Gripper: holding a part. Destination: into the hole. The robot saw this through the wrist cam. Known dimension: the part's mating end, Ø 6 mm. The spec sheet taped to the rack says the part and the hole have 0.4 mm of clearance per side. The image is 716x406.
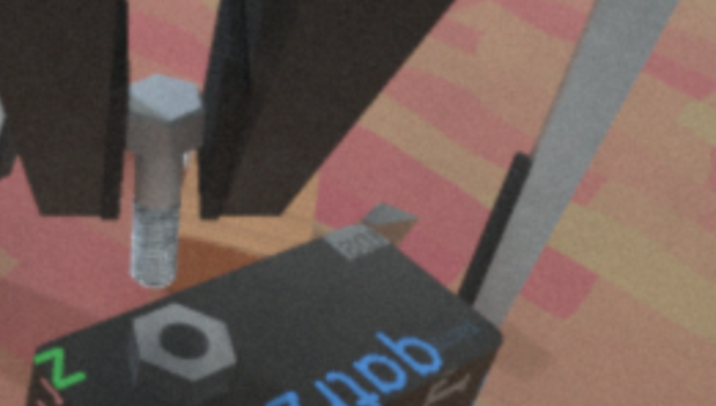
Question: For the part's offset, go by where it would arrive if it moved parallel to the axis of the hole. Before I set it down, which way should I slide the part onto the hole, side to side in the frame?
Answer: Right

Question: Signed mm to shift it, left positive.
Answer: -6.0 mm

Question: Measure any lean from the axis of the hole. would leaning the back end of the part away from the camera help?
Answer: yes

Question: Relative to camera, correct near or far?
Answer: Near

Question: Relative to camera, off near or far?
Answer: Far

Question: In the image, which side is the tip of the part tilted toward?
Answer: Right
